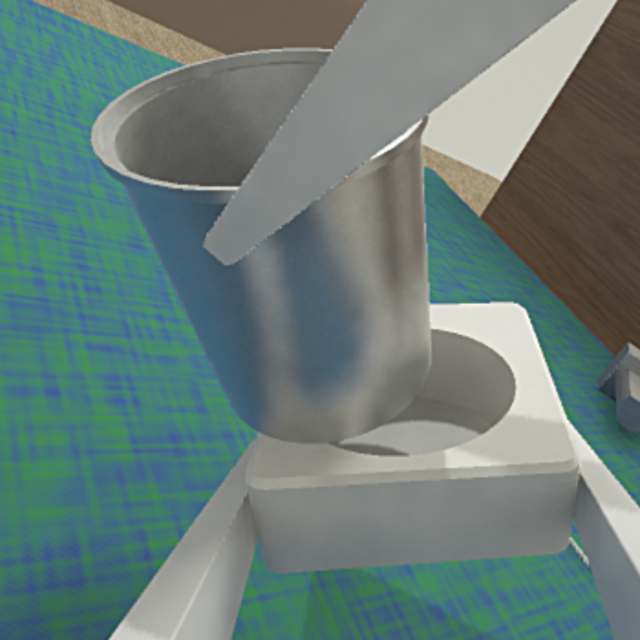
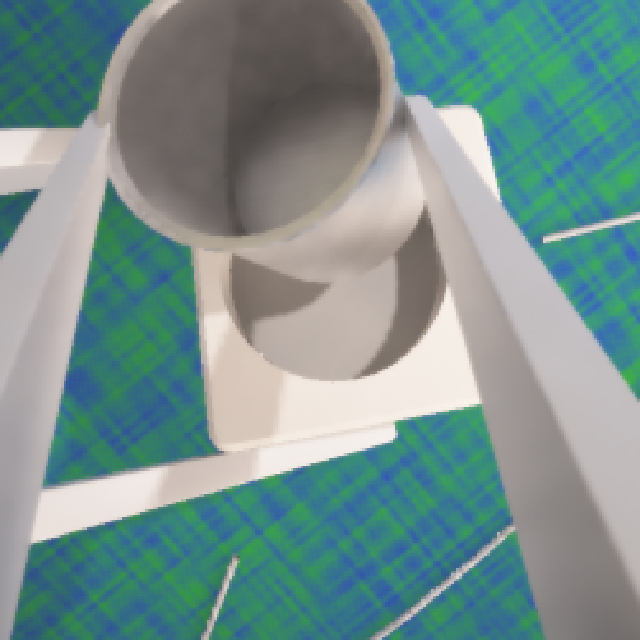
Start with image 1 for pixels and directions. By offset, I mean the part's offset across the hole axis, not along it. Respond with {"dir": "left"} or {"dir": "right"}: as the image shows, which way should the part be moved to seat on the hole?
{"dir": "right"}
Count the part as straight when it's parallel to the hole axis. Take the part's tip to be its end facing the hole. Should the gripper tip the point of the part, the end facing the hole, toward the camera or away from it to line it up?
Toward the camera
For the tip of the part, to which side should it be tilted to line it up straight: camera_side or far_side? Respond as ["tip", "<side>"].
["tip", "camera_side"]
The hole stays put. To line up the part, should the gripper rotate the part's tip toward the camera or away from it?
Rotate the tip 13° toward the camera.
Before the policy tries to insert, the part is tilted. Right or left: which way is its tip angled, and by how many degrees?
Right, 4 degrees
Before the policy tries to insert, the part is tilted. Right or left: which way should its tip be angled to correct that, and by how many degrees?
Left, 4 degrees
